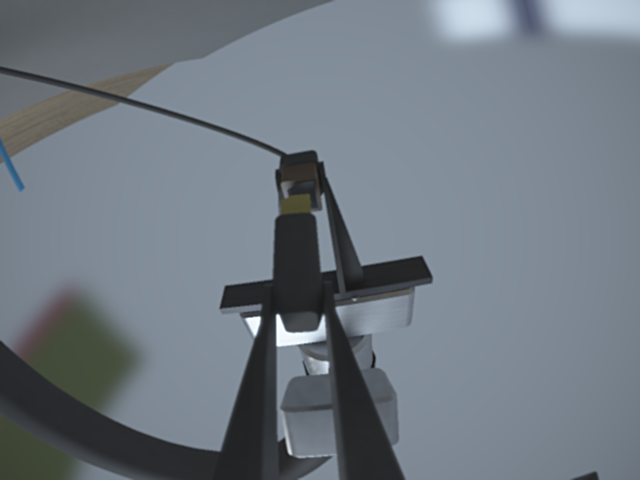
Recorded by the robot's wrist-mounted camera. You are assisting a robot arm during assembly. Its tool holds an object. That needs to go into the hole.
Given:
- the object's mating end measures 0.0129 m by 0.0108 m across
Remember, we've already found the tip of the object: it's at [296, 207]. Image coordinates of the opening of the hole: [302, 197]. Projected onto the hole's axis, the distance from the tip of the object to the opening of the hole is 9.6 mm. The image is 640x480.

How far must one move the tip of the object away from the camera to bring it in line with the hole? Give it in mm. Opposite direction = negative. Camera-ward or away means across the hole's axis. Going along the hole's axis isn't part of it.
+1.4
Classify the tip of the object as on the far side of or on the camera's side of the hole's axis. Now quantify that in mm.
camera's side, 1.4 mm
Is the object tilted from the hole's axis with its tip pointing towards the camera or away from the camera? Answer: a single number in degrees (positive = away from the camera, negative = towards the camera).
-9
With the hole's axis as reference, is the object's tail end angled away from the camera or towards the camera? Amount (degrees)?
away, 9°
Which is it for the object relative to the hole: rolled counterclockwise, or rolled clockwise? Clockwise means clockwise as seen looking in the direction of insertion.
clockwise
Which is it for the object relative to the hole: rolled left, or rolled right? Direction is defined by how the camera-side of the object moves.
right
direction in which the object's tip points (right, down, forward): [-0.07, -0.76, 0.65]
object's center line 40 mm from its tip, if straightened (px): [297, 287]
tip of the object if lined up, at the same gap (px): [302, 210]
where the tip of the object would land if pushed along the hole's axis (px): [296, 194]
